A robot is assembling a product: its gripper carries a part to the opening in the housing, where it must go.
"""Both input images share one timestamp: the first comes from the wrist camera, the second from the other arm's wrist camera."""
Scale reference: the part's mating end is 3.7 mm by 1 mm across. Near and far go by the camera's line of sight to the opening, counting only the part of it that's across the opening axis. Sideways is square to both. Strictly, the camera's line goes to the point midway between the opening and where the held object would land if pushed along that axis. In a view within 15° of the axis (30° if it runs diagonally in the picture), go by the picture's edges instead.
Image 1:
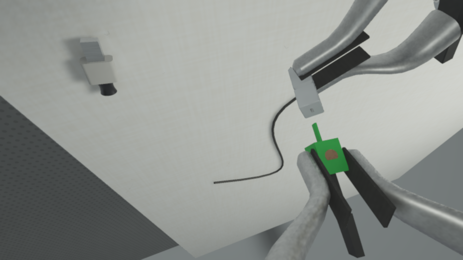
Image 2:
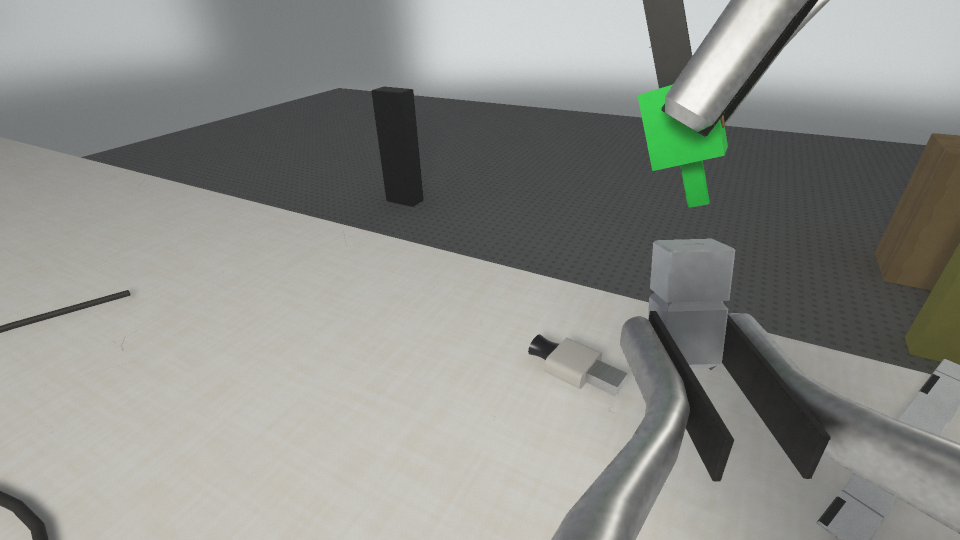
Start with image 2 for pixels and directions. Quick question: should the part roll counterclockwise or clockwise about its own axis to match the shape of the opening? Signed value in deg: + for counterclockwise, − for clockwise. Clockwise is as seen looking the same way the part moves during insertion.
30
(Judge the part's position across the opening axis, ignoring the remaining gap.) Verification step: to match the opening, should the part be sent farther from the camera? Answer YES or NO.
NO
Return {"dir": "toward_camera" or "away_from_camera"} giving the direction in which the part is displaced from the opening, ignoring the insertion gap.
{"dir": "away_from_camera"}
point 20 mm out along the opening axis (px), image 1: (325, 151)
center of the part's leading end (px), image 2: (698, 205)
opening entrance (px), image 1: (312, 110)
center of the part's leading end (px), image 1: (313, 123)
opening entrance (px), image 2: (692, 244)
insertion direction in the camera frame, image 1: [-0.10, -0.87, 0.48]
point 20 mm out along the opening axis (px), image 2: (703, 131)
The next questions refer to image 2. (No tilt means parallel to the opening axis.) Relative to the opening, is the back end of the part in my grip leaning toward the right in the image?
No
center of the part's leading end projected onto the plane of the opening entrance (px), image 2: (695, 242)
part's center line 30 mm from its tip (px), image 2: (668, 32)
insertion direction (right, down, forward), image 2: [0.03, 0.96, 0.27]
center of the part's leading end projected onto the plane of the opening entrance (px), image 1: (309, 110)
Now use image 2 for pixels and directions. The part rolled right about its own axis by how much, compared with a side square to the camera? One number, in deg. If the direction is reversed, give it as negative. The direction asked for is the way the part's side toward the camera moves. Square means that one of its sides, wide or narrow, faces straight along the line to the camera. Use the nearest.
-8
